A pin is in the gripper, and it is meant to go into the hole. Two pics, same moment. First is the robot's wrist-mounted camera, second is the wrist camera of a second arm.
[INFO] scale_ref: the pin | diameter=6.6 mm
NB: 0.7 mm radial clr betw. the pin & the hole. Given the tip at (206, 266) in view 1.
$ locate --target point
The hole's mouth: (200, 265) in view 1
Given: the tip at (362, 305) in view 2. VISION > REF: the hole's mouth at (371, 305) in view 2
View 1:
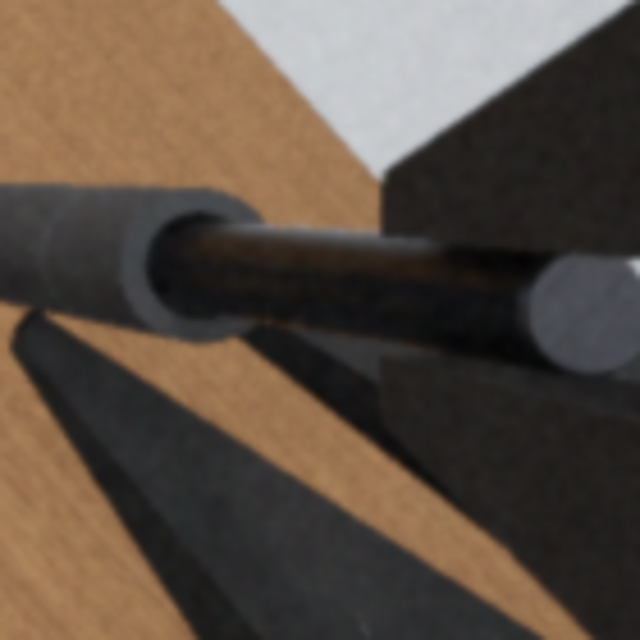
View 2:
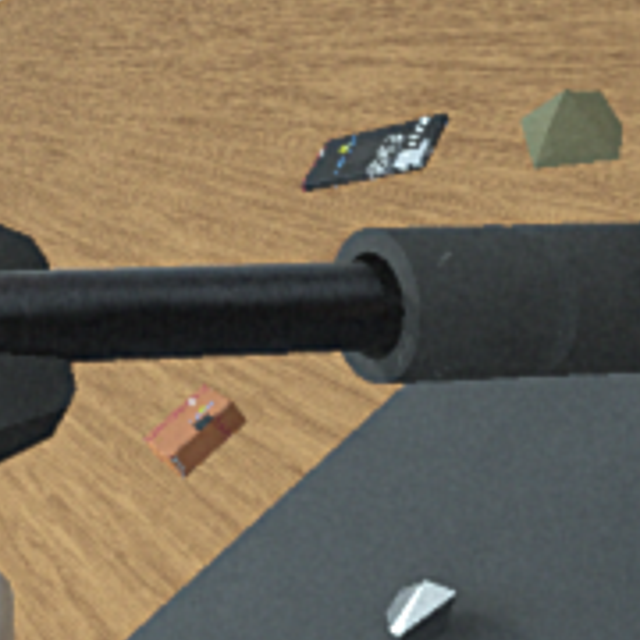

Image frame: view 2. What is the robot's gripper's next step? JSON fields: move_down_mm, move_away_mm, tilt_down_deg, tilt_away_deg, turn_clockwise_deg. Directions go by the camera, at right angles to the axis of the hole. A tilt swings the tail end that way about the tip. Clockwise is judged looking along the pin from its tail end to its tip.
{"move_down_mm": 0.0, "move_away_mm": 0.0, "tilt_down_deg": 0, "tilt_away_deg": 0, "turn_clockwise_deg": 0}
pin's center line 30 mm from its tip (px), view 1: (569, 309)
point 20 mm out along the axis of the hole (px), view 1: (409, 290)
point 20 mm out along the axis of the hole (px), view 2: (109, 314)
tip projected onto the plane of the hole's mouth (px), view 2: (371, 305)
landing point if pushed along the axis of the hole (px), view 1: (200, 265)
